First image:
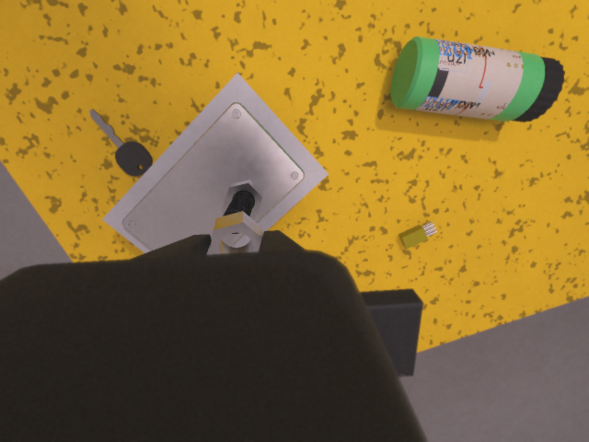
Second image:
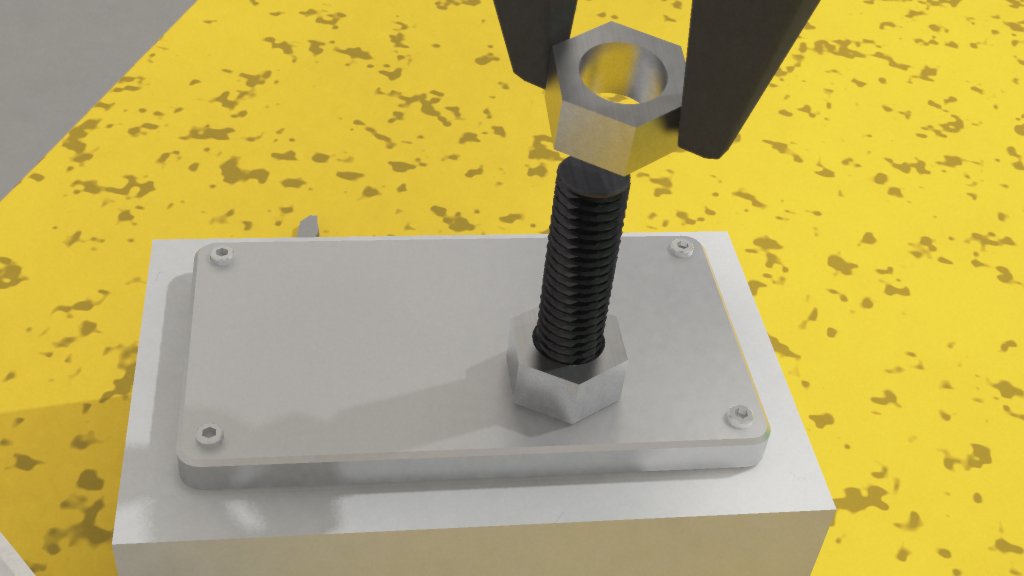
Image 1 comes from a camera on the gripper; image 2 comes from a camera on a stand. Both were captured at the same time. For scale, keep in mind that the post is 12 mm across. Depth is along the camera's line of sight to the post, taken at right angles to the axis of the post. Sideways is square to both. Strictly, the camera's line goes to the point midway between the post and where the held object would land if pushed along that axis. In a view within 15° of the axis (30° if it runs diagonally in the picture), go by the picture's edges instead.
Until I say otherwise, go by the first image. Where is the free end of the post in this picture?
(234, 222)
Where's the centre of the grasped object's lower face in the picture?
(236, 234)
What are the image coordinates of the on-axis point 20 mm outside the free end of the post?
(226, 239)
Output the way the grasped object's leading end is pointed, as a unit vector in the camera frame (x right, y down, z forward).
[-0.17, -0.45, 0.88]
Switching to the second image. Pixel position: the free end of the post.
(594, 172)
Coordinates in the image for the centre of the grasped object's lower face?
(612, 123)
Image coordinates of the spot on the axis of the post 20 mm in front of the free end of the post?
(611, 61)
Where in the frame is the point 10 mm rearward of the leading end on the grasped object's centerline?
(623, 73)
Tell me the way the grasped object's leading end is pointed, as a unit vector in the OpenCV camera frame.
[-0.09, 0.61, 0.79]
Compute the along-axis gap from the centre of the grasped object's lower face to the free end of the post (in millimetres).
11.1
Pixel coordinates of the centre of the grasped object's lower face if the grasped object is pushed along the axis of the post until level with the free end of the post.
(602, 182)
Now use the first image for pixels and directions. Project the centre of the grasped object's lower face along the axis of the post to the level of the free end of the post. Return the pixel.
(239, 225)
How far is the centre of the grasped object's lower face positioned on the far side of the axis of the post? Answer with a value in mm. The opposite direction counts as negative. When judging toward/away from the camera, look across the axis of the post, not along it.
0.3
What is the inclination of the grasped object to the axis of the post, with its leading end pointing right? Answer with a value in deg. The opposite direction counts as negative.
-10
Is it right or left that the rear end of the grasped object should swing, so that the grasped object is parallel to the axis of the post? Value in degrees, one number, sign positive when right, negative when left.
-10
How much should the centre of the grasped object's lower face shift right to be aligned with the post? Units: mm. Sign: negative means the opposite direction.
-2.8
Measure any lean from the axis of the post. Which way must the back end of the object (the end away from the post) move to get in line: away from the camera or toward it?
Toward it
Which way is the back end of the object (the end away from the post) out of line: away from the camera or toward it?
Away from the camera
